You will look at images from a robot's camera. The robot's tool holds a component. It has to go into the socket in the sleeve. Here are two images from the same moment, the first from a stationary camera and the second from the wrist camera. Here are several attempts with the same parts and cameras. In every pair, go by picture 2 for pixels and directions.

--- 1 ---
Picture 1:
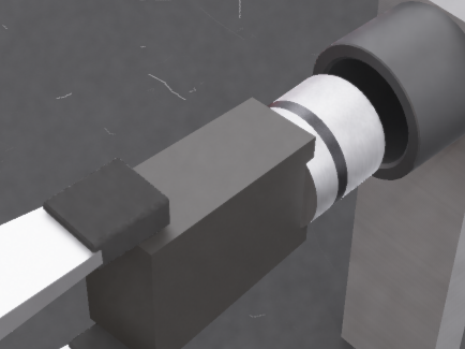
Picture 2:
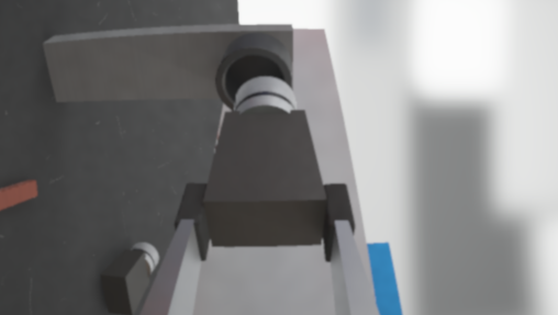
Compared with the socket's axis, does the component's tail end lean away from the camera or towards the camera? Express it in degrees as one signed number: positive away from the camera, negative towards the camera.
4.3

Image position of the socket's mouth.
[253, 83]

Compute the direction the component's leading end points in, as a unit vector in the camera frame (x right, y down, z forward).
[-0.03, -0.58, 0.81]

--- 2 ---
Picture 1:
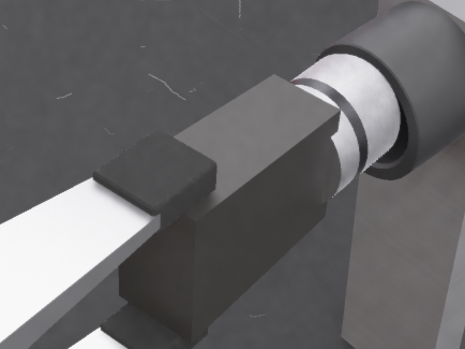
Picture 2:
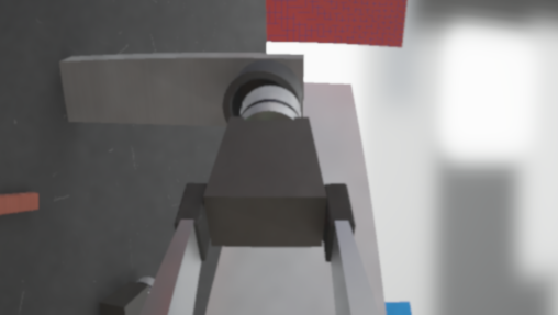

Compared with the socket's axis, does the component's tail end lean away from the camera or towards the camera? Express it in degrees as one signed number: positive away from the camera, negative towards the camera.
6.4

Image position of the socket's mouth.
[260, 108]

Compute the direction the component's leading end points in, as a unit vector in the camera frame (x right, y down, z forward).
[0.00, -0.51, 0.86]

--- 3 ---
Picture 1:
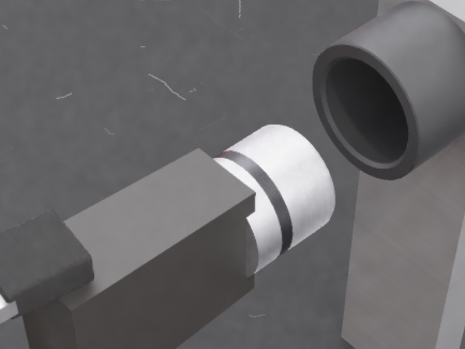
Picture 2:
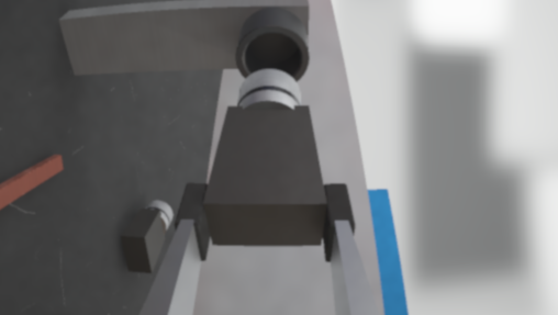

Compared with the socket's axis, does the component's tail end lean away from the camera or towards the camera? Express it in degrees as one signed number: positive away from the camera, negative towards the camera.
0.0

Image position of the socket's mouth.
[272, 59]

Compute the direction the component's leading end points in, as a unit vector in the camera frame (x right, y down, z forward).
[0.00, -0.63, 0.78]

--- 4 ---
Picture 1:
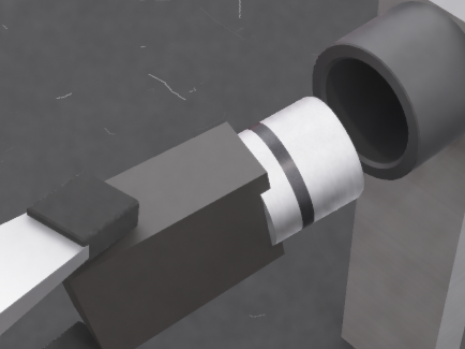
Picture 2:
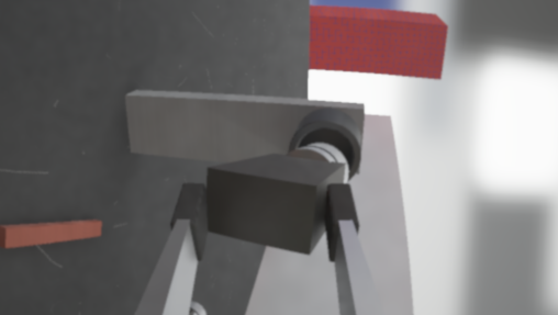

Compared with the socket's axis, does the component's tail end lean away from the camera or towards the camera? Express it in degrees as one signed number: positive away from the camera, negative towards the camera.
-11.6

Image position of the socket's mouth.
[324, 156]

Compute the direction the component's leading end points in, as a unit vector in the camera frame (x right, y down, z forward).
[0.36, -0.07, 0.93]

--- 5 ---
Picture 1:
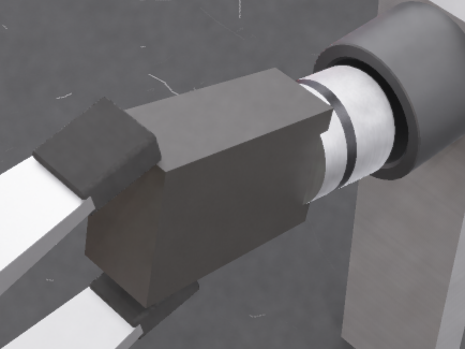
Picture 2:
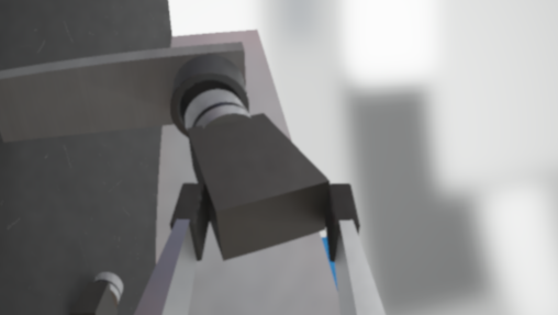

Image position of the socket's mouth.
[209, 109]

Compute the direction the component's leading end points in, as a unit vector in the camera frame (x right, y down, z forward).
[-0.39, -0.48, 0.79]
